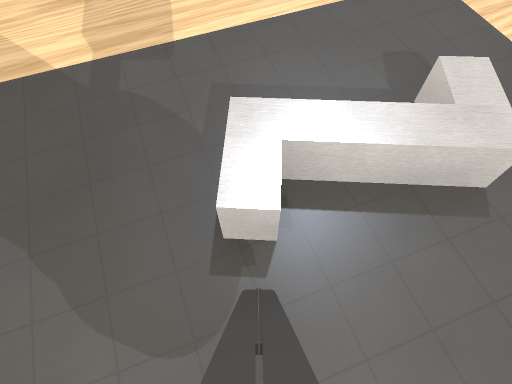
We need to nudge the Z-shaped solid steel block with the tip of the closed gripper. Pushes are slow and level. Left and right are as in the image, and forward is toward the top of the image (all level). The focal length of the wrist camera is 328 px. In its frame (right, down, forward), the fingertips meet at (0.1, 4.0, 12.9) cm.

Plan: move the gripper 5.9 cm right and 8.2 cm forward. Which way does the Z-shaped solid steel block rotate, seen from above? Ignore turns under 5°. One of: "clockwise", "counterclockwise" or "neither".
neither

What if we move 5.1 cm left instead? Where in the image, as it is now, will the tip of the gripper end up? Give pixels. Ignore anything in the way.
(129, 293)

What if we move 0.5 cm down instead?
(258, 295)
